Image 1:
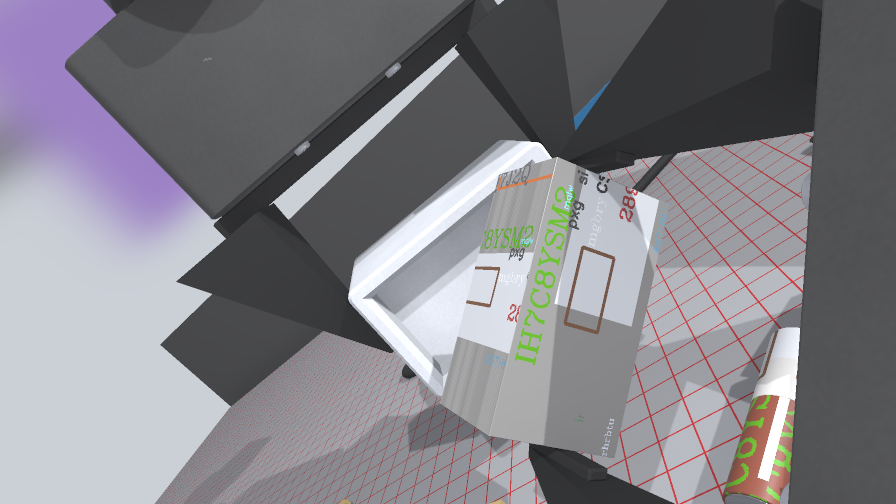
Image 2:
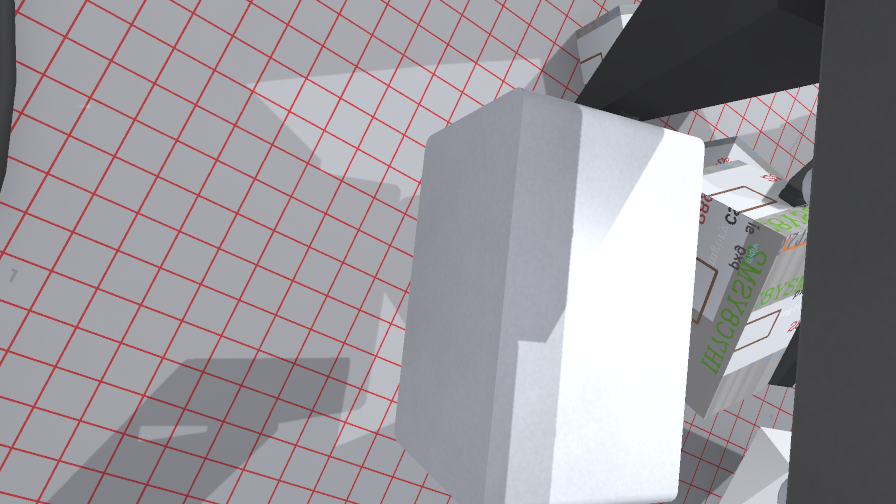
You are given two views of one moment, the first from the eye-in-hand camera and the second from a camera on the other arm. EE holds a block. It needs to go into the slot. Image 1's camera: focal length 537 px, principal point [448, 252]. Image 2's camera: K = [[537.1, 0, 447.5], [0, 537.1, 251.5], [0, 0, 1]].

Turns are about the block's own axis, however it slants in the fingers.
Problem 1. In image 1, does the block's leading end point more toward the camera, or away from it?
away

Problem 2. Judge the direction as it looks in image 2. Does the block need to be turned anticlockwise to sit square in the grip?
no

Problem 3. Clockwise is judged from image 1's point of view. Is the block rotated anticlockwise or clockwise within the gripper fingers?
clockwise

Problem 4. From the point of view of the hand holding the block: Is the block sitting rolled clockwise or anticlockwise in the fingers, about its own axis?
clockwise
